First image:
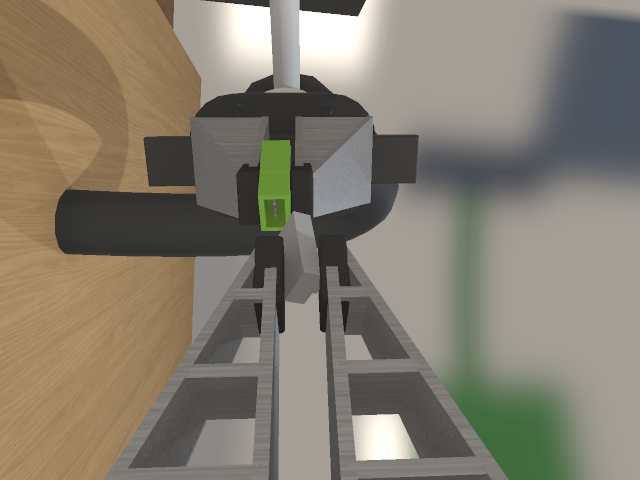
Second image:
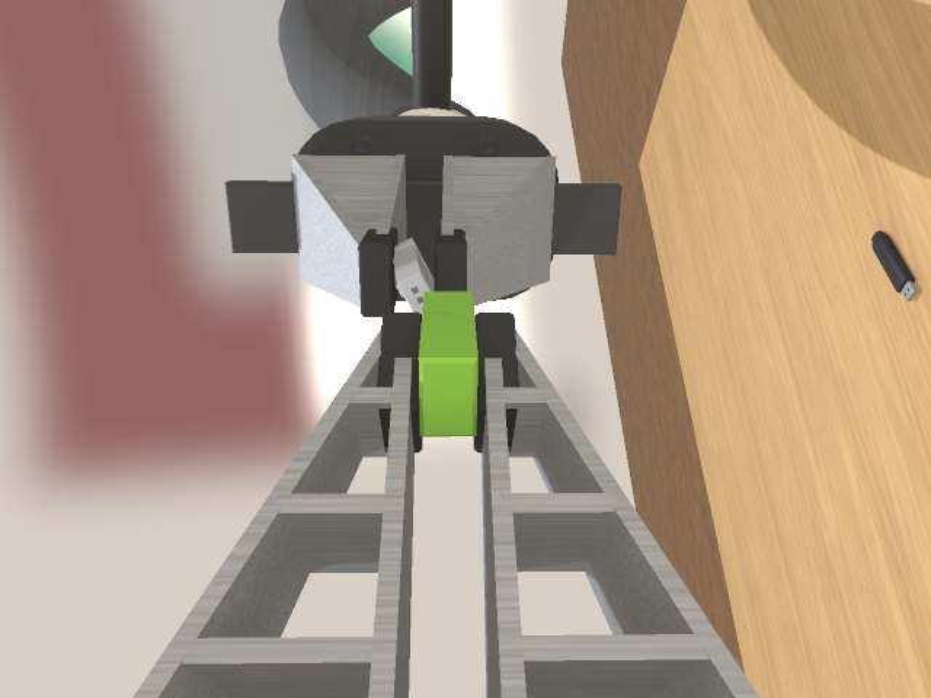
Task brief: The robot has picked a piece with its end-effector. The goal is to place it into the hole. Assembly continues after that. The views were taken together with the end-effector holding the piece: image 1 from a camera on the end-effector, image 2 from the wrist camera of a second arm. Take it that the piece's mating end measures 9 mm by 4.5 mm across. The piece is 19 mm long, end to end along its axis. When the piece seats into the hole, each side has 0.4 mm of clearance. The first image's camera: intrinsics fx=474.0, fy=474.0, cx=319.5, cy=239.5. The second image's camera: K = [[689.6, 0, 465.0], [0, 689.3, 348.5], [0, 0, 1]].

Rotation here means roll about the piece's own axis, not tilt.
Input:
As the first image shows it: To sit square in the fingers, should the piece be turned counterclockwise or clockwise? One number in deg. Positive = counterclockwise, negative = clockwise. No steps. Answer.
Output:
25.9
